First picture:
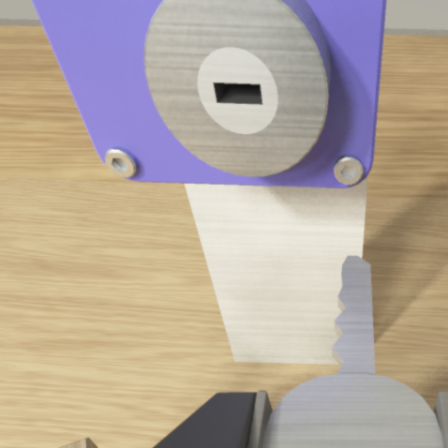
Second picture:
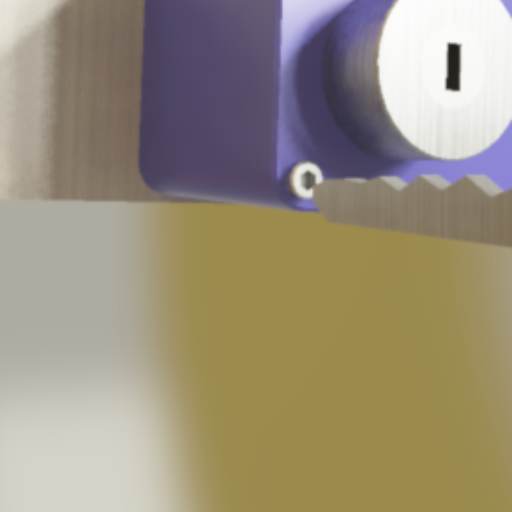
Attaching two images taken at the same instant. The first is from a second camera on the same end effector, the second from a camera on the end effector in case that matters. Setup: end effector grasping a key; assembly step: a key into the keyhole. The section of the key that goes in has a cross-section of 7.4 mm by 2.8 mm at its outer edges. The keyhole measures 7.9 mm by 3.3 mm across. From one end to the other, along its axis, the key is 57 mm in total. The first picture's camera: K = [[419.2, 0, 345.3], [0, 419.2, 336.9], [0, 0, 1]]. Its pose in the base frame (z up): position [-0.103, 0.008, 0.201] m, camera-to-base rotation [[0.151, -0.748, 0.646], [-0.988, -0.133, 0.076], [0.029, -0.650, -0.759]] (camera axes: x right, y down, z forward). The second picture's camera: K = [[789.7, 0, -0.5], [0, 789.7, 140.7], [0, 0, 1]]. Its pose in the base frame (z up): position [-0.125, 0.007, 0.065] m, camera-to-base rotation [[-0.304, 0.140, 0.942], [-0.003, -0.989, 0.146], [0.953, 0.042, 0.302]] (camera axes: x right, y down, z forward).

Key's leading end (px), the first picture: [352, 260]
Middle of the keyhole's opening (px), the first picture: [238, 93]
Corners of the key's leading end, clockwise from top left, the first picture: [347, 255], [357, 255], [357, 265], [347, 265]
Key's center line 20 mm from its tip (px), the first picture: [352, 330]
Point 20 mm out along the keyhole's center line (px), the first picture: [212, 148]
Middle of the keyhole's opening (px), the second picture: [453, 66]
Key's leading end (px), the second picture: [320, 193]
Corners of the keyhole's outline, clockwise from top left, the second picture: [446, 41], [461, 43], [460, 92], [444, 90]
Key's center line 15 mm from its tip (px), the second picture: [403, 200]
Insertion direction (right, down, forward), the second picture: [-0.30, 0.00, 0.95]
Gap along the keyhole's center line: 6 mm
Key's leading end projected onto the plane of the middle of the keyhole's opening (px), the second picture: [292, 190]
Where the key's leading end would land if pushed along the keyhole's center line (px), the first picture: [352, 242]

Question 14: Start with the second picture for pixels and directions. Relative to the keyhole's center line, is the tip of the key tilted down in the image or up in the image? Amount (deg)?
0 deg

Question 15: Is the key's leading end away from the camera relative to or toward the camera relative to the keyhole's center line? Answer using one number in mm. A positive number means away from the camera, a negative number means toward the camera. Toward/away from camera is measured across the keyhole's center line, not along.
-31

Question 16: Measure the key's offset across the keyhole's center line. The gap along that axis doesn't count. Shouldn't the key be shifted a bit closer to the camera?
No
